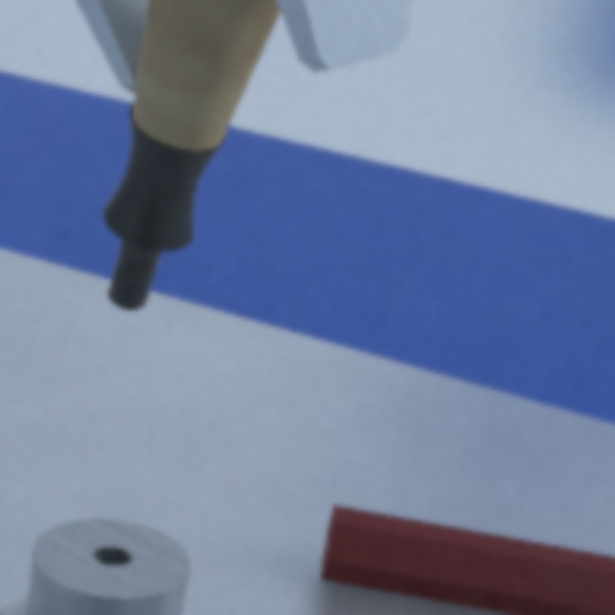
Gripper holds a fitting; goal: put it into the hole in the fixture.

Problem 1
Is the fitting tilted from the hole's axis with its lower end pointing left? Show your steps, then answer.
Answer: Lower end at [126, 298]
20 mm back along its center line: [181, 111]
If it were straight, that would be at [156, 78]
The difference has a component of 29.1 px right
At about 12.0 px/mm, that's 29.1 / 12.0 = 2.4 mm
Its rear end leans asin(2.4 / 20) = 7° that way, so its lower end points left
Answer: yes
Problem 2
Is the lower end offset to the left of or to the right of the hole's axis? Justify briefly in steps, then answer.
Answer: Lower end at [126, 298], hole at [112, 556]
Gap along the axis ≈ 27.6 mm
Pushed straight in, it lands at [91, 560]
Its miss has a component of 20.7 px left
Scale that way ≈ 10.04 px/mm
Offset = 20.7 / 10.04 = 2.1 mm
Answer: left
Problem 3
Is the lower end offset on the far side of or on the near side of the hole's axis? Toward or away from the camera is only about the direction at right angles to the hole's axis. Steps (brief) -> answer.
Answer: Lower end at [126, 298], hole at [112, 556]
Gap along the axis ≈ 27.6 mm
Pushed straight in, it lands at [91, 560]
Its miss has a component of 6.3 px to the near side
Scale that way ≈ 4.94 px/mm
Offset = 6.3 / 4.94 = 1.3 mm
Answer: near side
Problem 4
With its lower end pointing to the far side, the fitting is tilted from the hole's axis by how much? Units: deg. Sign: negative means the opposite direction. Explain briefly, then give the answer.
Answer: If it were straight, the fitting would be seen about 73° from end-on
It's seen about 53° from end-on
Its rear end leans 73 - 53 = 20° to the near side, so its lower end points to the far side
Answer: +20
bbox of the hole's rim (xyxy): [93, 546, 132, 566]
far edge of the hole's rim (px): [113, 547]
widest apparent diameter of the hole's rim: 40 px
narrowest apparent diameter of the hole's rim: 19 px
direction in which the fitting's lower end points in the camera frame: [-0.31, 0.72, 0.62]
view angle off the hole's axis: 61 deg
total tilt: 21 deg
